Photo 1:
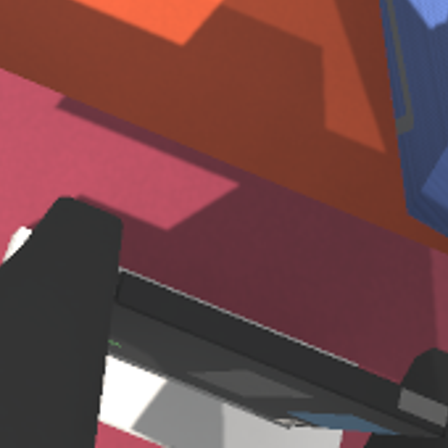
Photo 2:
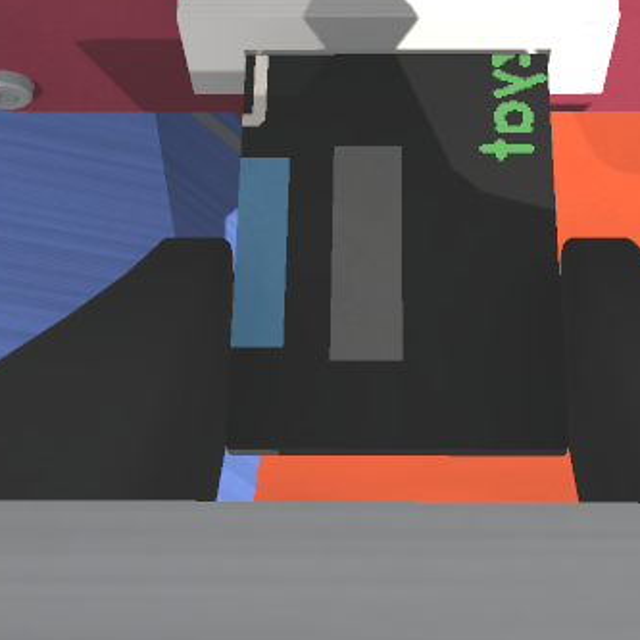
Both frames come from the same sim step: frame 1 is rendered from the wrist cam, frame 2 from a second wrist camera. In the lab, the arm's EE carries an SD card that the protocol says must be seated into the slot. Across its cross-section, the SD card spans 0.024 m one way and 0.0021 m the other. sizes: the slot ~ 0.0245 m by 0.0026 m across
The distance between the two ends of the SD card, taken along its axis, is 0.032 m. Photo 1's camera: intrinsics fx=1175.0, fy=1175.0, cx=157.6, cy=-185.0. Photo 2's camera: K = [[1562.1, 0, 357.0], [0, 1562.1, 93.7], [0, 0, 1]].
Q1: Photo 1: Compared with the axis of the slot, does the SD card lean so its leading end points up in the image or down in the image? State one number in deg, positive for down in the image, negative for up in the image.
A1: 0
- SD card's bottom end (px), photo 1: (171, 363)
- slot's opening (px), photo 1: (170, 364)
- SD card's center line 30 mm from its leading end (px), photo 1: (275, 355)
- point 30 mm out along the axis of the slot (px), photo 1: (272, 355)
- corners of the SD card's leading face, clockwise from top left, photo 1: (53, 302), (296, 401), (290, 425), (44, 325)
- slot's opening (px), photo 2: (397, 57)
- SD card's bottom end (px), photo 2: (396, 59)
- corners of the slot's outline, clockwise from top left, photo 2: (244, 49), (551, 48), (548, 65), (246, 65)
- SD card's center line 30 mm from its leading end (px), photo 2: (396, 424)
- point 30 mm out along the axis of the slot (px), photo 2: (398, 422)
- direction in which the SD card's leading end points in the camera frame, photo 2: [0.01, -0.88, 0.48]
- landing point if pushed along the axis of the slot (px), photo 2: (396, 57)
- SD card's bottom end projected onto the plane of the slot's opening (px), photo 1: (171, 363)
